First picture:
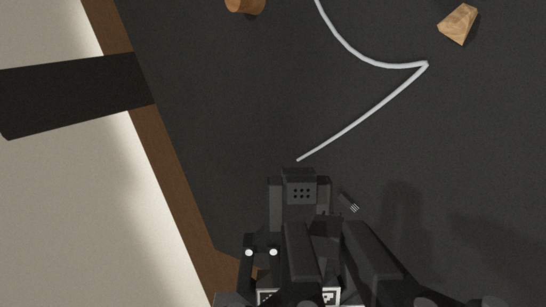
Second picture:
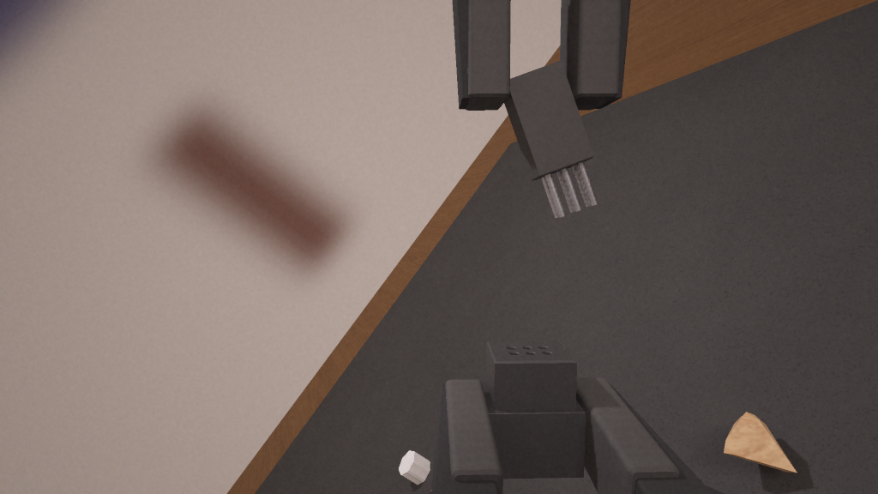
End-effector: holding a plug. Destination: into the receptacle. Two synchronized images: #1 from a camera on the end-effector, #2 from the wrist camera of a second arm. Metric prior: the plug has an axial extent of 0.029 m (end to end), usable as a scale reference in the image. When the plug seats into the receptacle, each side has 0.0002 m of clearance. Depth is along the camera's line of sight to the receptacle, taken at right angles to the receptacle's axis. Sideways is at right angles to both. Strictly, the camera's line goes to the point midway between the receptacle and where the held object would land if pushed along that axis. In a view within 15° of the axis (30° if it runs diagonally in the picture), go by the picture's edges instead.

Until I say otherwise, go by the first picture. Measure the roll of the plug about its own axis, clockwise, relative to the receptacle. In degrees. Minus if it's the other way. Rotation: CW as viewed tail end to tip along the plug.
0.0

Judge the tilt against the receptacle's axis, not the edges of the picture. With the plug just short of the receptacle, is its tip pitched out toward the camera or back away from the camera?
Back away from the camera

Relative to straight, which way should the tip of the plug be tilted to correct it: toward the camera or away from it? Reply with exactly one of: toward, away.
toward

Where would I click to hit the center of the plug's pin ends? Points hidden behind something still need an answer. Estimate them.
(331, 216)

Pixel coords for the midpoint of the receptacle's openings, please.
(302, 193)

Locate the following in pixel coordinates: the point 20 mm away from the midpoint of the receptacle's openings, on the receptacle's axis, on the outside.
(307, 208)

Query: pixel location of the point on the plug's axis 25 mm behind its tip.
(324, 241)

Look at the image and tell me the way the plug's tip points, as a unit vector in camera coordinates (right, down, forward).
[0.31, -0.15, 0.94]

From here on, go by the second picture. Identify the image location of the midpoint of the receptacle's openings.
(528, 350)

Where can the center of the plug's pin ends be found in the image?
(576, 211)

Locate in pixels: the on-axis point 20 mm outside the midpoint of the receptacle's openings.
(530, 257)

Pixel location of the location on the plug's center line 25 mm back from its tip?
(536, 97)

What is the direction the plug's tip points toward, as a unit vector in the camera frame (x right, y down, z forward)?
[0.34, 0.94, 0.03]

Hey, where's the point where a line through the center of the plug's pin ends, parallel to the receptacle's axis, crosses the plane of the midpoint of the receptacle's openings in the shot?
(572, 349)

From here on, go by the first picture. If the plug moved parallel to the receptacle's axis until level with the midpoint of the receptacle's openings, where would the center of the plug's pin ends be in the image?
(319, 192)

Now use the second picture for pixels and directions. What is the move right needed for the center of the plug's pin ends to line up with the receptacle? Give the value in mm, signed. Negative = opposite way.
-9

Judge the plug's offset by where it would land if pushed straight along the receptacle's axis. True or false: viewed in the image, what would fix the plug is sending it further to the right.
False
